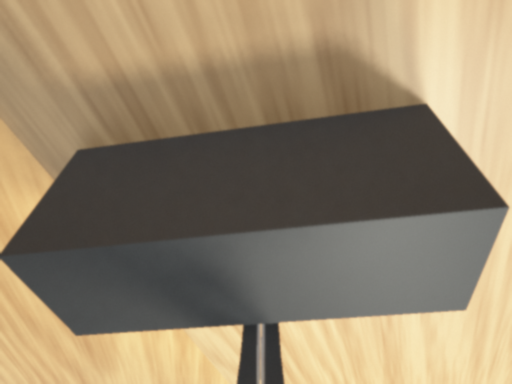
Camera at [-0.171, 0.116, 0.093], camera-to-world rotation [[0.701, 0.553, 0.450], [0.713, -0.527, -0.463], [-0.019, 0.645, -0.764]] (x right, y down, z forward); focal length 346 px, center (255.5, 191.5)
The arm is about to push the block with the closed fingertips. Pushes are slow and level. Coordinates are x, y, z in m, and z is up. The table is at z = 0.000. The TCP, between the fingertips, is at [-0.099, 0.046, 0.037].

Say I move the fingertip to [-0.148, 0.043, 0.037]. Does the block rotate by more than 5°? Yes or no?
Yes

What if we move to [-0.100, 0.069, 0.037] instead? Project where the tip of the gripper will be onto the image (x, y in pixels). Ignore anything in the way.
[317, 292]

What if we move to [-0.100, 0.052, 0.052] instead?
[273, 364]

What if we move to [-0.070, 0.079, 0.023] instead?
[393, 283]

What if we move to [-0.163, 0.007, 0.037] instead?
[2, 284]

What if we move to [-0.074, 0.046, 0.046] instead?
[314, 379]

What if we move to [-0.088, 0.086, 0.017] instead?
[376, 231]
